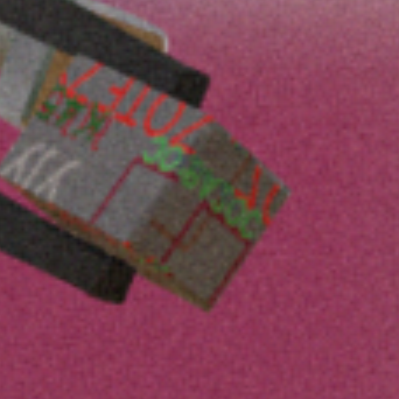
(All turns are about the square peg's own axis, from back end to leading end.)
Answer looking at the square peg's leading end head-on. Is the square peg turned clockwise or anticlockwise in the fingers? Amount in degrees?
clockwise, 18°
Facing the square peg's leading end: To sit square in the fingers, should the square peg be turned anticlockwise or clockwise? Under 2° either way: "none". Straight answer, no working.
anticlockwise
